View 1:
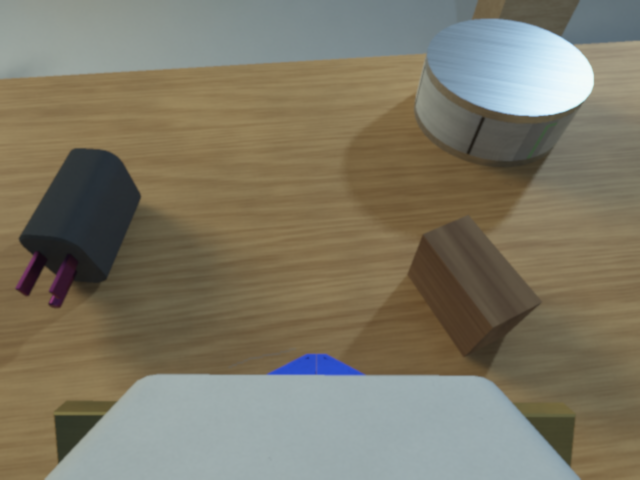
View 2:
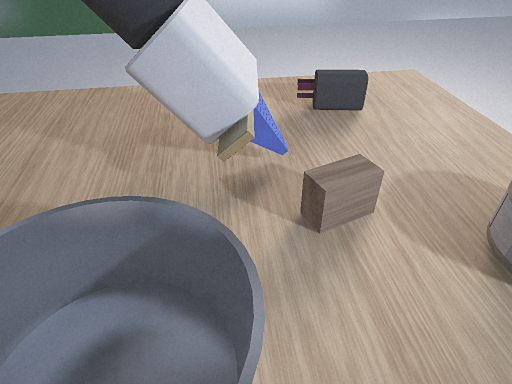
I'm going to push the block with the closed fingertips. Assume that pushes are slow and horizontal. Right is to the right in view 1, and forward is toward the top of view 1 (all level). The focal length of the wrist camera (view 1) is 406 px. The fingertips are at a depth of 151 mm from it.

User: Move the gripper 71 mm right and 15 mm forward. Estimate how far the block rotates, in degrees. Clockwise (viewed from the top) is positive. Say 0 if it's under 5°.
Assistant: -39
